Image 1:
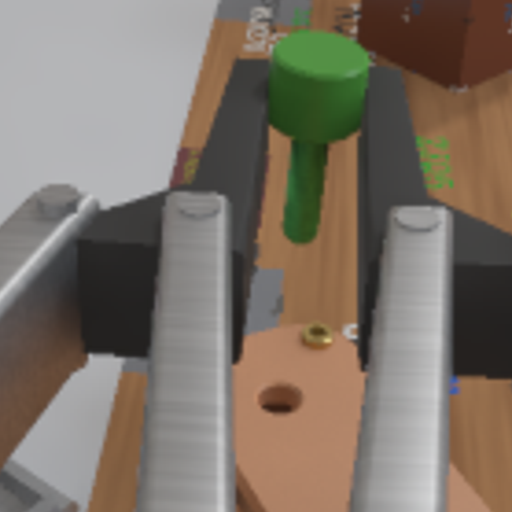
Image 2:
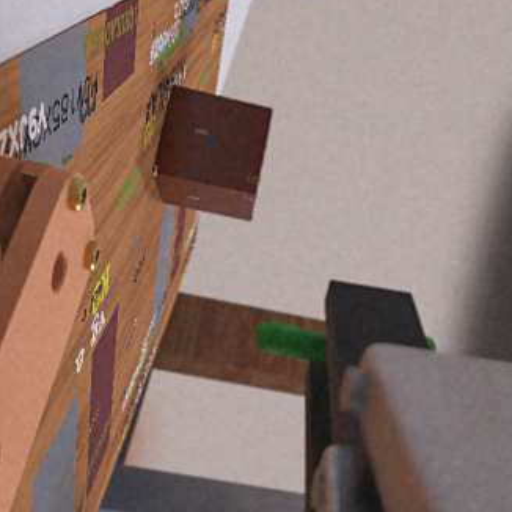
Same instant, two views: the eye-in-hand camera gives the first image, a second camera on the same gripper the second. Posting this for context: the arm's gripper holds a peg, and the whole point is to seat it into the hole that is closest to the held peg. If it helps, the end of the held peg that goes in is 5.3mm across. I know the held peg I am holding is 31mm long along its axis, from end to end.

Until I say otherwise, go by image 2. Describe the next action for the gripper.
Swing the peg's rear end 2 degrees toward the top of the picture, pivoting on its tip. Move the peg 4.0 mm toward the top of the picture and 3.7 mm further from the camera. Then push it straight in.
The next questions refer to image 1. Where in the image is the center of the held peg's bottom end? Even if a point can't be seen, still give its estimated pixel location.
[298, 241]
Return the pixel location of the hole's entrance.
[279, 397]
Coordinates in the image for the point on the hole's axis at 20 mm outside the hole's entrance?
[286, 300]
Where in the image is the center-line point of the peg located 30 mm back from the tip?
[320, 57]
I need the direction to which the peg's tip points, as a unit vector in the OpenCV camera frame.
[-0.12, 0.85, 0.51]
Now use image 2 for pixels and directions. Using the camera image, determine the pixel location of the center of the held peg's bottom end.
[255, 332]
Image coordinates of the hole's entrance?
[59, 271]
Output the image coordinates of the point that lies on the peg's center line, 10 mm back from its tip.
[311, 345]
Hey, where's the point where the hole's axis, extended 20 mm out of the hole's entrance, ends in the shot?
[176, 294]
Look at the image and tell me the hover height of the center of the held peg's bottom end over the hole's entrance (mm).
34.9 mm
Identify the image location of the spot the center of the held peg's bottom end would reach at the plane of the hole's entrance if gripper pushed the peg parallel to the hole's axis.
[48, 293]
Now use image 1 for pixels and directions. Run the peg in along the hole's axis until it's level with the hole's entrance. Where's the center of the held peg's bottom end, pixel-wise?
[284, 419]
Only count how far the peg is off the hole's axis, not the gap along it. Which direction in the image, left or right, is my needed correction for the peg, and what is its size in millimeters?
Left, 1.1 mm
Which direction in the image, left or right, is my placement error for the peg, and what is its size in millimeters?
Right, 1.1 mm
